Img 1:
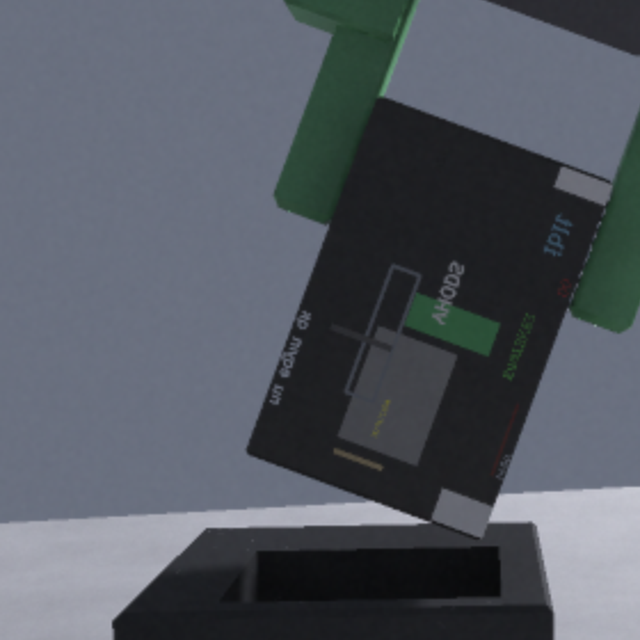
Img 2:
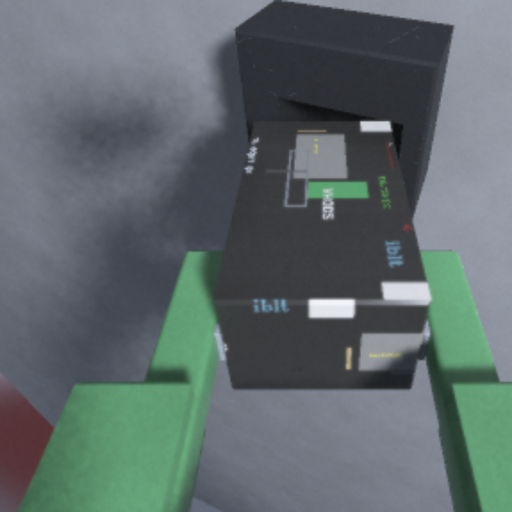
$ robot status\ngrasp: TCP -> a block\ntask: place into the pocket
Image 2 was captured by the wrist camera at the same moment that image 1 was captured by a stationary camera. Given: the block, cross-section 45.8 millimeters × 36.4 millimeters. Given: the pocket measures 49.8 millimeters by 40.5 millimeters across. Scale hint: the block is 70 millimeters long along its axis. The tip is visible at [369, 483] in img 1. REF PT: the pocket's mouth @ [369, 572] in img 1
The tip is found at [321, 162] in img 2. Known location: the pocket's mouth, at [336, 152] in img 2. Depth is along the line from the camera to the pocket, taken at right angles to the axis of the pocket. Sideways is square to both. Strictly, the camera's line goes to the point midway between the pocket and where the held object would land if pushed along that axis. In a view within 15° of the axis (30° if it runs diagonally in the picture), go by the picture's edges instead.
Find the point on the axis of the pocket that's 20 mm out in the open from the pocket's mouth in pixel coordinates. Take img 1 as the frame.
[366, 467]
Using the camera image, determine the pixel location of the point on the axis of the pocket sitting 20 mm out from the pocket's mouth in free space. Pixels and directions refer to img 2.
[317, 184]
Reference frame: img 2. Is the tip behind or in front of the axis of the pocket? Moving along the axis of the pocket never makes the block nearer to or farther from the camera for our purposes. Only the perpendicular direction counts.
In front
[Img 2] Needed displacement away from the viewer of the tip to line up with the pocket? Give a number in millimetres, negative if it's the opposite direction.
6.5
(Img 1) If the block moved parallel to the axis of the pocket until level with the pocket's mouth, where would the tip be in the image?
[371, 563]
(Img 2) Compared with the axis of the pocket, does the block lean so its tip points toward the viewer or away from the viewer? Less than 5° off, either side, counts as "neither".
Away
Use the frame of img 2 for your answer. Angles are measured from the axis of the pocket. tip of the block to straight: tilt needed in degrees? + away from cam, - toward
-11°
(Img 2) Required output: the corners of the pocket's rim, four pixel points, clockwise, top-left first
[277, 97], [403, 124], [392, 205], [283, 174]
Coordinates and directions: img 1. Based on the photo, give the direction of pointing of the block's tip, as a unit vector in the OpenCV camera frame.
[-0.35, 0.94, -0.01]
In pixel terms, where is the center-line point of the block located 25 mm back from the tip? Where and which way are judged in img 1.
[414, 363]
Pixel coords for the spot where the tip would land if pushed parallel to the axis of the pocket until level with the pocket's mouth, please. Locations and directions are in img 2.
[336, 138]
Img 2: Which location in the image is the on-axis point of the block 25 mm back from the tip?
[321, 211]
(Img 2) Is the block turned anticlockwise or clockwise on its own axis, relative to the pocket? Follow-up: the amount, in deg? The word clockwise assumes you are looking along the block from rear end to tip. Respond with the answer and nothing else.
0°
